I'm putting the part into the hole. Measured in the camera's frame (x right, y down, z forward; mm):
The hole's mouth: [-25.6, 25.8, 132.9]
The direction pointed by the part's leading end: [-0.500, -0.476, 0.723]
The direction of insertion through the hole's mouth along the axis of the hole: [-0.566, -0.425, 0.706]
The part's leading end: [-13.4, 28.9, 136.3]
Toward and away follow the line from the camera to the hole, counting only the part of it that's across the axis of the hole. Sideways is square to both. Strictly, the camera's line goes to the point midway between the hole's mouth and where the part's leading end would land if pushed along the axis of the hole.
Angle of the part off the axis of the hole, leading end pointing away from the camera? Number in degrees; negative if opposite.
0.0
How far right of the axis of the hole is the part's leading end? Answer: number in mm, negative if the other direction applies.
8
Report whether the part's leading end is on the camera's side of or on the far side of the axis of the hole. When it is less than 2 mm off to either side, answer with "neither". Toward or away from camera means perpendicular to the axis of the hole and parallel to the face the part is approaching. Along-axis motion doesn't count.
Far side
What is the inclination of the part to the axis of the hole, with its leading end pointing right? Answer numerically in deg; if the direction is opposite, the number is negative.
4.8
